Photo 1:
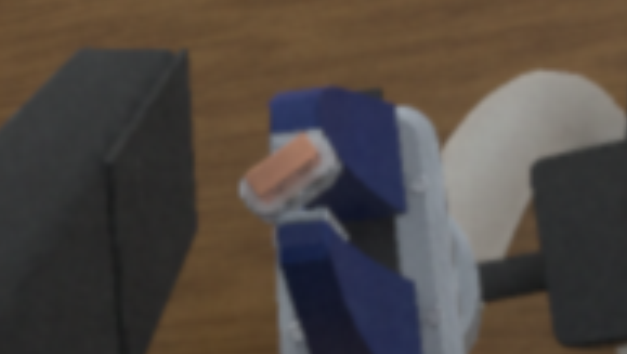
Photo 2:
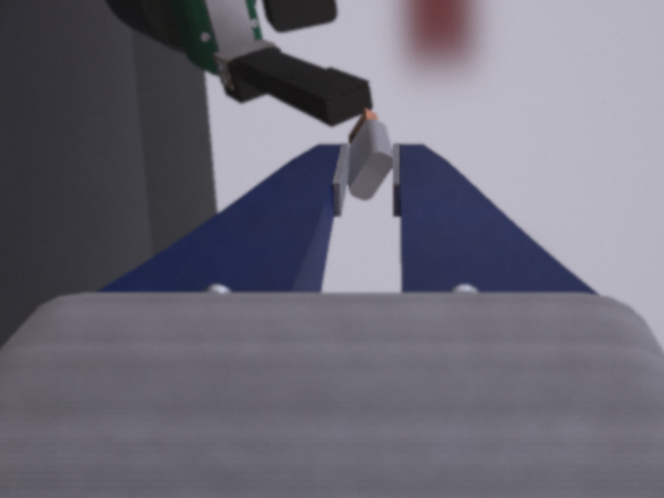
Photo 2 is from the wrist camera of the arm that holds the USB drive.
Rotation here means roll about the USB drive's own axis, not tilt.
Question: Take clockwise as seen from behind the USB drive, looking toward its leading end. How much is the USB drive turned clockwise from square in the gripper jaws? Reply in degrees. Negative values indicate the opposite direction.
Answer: 32
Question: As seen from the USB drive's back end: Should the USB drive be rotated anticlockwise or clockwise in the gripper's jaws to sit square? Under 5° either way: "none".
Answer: anticlockwise
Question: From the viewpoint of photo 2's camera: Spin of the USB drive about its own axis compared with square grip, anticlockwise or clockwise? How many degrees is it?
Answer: 32° clockwise
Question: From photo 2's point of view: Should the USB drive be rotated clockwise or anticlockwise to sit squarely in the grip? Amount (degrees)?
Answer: 32° anticlockwise
